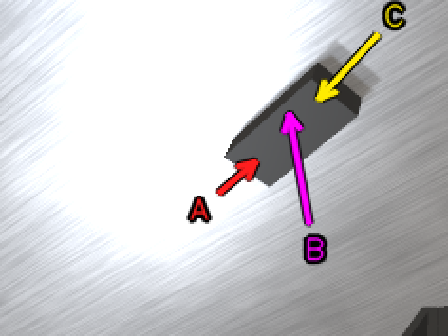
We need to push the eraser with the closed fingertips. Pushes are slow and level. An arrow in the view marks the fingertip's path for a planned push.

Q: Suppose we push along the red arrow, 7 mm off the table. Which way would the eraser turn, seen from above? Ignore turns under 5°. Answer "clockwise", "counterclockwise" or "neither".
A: neither
